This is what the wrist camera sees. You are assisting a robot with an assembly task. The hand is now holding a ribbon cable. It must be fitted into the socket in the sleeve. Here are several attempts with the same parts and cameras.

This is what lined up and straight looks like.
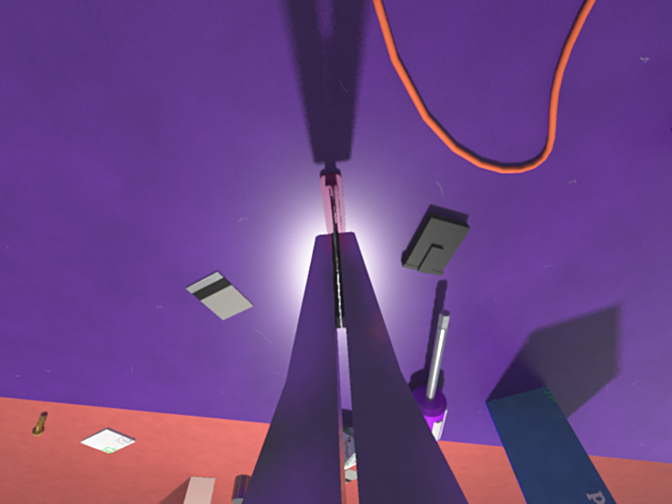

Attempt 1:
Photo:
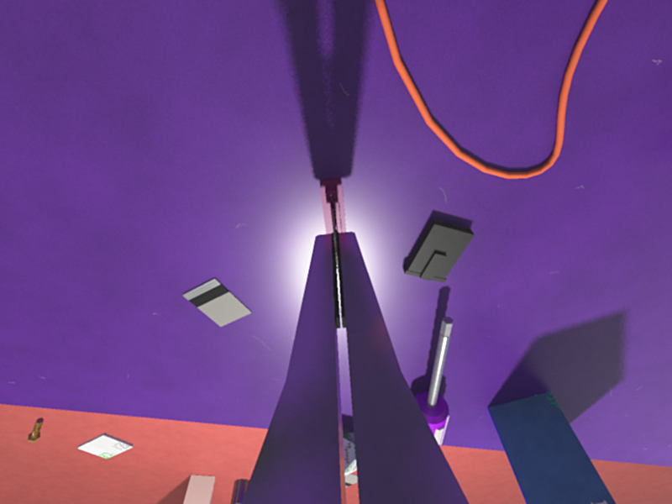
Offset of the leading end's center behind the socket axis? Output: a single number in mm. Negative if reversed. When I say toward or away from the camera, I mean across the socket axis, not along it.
-0.1

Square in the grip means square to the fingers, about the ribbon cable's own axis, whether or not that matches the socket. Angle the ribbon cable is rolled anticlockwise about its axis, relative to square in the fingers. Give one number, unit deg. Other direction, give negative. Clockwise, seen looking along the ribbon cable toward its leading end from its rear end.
0

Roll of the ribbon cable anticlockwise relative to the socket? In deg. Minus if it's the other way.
0

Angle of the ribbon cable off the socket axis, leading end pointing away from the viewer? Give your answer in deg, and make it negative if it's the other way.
0

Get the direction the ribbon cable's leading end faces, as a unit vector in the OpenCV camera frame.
[-0.04, -0.60, 0.80]

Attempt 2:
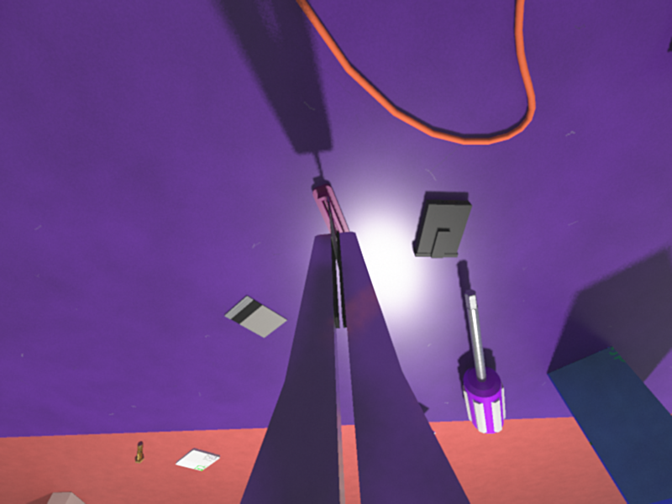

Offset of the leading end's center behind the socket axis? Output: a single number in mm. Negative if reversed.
-6.4

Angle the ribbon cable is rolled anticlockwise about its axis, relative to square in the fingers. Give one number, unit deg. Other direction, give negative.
5

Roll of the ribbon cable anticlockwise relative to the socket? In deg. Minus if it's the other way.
-10

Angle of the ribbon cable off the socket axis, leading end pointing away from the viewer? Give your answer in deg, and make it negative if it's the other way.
0

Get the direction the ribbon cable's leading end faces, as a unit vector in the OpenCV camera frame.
[-0.06, -0.59, 0.81]

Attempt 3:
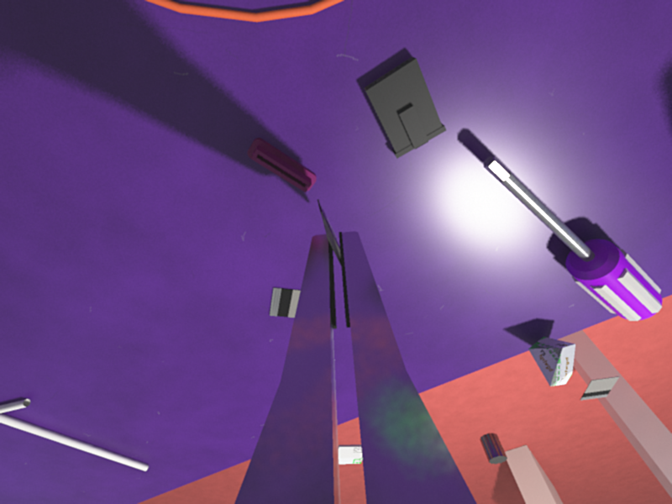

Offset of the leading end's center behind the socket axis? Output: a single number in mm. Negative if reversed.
15.8

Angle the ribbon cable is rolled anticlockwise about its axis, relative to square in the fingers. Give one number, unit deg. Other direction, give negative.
16

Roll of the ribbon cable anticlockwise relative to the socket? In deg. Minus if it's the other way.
-32

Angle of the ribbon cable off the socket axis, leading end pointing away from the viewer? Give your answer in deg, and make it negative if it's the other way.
2

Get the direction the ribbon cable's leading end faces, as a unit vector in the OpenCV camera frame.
[-0.16, -0.56, 0.81]

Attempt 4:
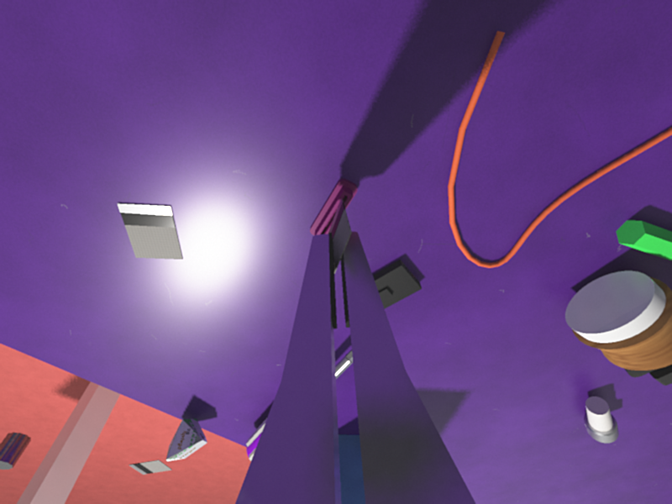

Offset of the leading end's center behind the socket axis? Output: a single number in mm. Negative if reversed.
0.3

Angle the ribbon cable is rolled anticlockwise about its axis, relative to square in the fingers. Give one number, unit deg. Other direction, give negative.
-24

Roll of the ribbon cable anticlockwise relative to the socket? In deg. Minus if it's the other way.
10

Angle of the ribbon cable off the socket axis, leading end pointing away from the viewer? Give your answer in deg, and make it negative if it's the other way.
5

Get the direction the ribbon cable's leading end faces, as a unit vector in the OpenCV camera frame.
[-0.09, -0.52, 0.85]

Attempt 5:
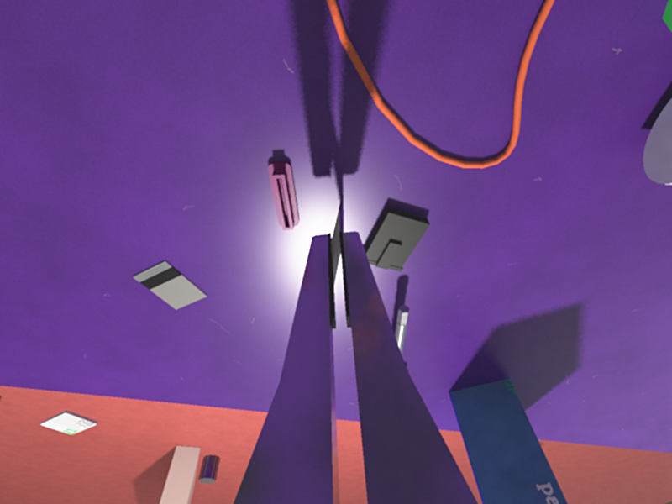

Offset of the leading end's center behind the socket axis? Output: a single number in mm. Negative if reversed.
4.7

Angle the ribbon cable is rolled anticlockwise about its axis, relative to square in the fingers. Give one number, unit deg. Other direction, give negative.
-4

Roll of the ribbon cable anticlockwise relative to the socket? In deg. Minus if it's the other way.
-2

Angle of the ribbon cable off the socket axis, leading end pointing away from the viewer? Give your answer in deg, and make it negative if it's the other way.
-2

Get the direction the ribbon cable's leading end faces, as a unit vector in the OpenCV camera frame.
[0.14, -0.66, 0.74]

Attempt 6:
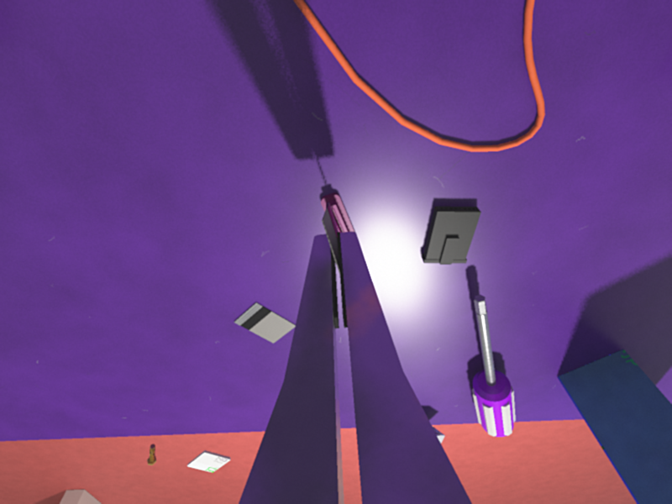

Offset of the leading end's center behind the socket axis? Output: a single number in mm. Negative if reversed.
-6.5

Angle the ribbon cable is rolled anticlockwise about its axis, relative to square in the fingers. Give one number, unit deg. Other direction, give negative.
12

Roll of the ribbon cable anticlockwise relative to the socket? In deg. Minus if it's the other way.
-4

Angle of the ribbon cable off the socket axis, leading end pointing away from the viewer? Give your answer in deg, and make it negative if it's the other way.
17

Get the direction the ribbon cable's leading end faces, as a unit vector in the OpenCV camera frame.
[0.05, -0.35, 0.94]

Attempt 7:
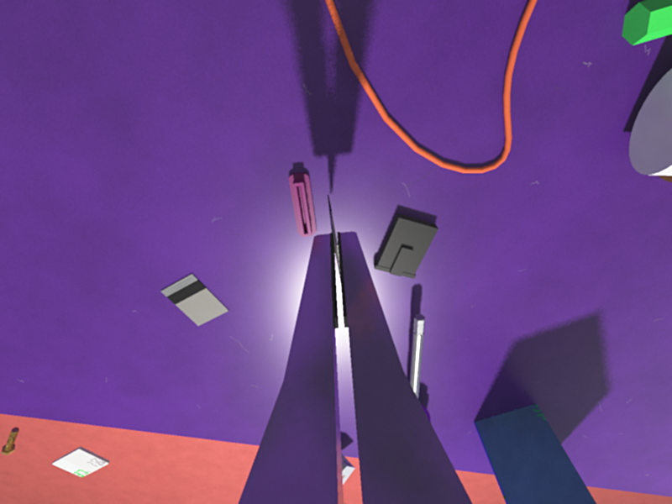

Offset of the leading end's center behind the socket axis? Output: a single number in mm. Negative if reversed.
-2.9

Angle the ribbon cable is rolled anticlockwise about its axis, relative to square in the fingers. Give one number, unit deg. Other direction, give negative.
-1

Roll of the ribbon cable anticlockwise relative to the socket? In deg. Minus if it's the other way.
0

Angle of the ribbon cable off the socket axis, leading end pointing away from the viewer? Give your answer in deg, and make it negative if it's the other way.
-13

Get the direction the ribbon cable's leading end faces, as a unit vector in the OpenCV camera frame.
[-0.12, -0.69, 0.71]
